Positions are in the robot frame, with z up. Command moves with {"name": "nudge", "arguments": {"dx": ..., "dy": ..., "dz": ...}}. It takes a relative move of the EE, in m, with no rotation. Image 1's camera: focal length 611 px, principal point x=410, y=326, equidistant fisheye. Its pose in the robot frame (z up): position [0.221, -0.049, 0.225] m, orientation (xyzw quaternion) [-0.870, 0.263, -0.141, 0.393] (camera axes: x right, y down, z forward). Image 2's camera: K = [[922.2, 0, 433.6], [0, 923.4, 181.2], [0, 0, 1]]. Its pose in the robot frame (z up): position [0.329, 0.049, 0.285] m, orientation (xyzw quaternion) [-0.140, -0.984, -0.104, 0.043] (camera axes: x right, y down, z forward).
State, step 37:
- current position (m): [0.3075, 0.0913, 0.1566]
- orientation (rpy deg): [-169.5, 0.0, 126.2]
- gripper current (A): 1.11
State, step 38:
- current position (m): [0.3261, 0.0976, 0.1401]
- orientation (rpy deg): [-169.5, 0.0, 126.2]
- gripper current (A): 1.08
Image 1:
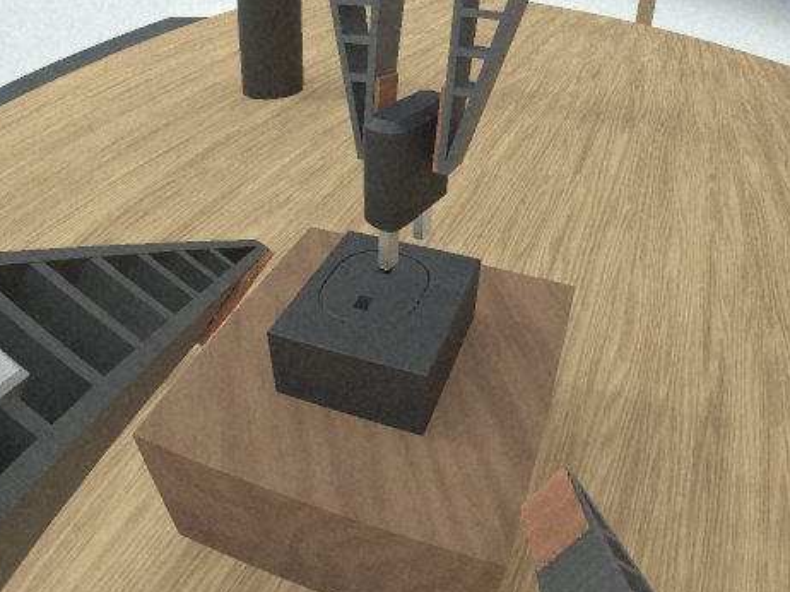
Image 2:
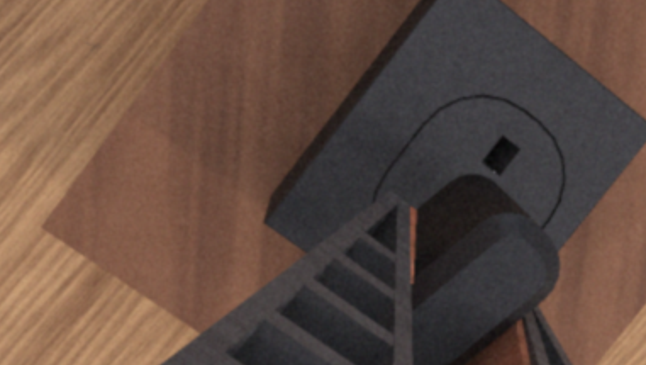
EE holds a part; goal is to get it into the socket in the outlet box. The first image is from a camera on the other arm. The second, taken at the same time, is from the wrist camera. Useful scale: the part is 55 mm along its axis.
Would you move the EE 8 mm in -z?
{"name": "nudge", "arguments": {"dx": 0.0000, "dy": 0.0000, "dz": -0.0080}}
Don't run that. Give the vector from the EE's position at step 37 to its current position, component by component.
[0.0186, 0.0063, -0.0165]
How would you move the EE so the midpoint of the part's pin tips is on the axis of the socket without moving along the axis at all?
{"name": "nudge", "arguments": {"dx": -0.0135, "dy": -0.0014, "dz": 0.0000}}
